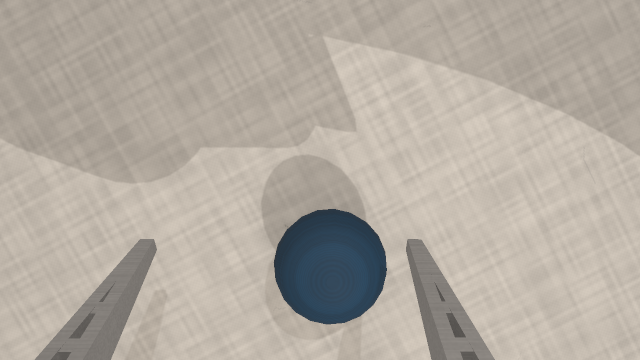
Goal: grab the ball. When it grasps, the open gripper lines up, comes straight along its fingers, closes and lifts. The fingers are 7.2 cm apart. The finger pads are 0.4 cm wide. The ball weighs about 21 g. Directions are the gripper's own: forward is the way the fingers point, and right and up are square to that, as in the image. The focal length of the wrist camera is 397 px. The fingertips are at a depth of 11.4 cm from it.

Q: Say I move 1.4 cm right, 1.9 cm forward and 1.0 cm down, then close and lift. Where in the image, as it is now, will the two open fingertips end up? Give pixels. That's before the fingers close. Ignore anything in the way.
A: [221, 228] and [432, 228]

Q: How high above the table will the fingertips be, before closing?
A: 3.0 cm

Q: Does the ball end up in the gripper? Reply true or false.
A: false
